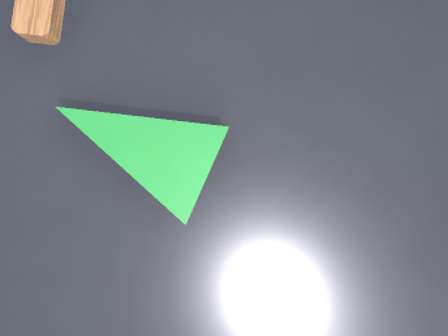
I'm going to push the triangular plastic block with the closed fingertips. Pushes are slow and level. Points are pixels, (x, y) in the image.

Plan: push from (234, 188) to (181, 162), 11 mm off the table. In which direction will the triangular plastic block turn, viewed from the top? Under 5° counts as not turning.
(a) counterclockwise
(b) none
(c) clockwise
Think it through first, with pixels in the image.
In the image, it goes mostly left.
The center of mass is at (157, 152).
The push's line passes through the center of mass.
Pushing left, through the center of mass, slides it with almost no turn.
Answer: b
